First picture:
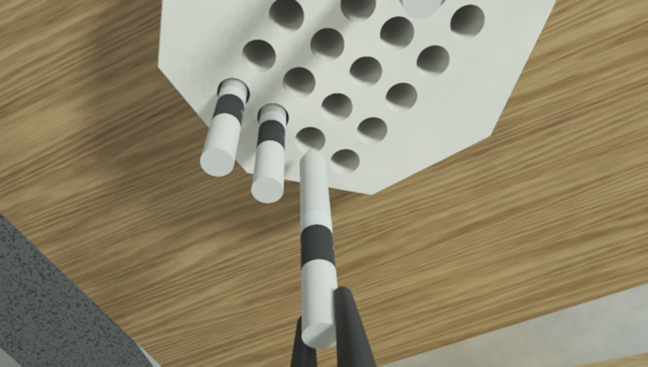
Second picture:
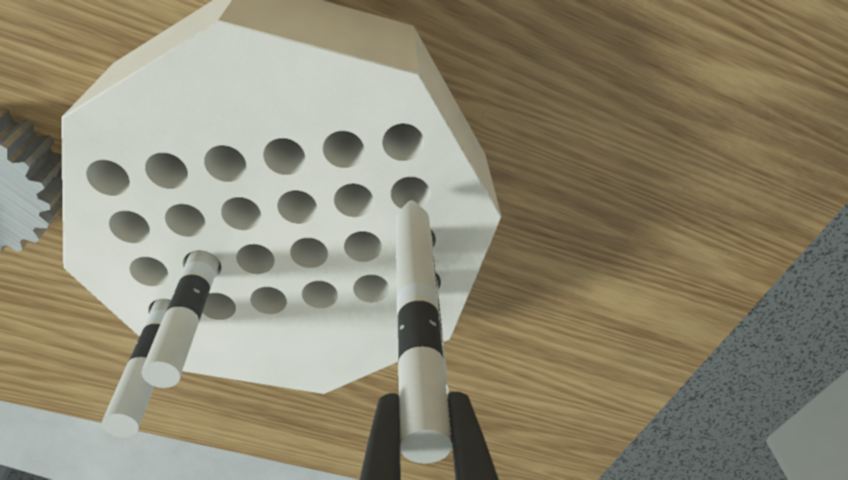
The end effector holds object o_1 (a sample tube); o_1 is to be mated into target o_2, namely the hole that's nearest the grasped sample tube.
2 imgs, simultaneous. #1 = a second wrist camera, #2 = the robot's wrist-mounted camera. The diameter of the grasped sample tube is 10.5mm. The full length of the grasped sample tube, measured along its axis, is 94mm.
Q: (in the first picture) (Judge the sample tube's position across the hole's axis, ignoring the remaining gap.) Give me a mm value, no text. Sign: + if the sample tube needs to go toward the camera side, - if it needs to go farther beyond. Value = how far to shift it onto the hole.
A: 1
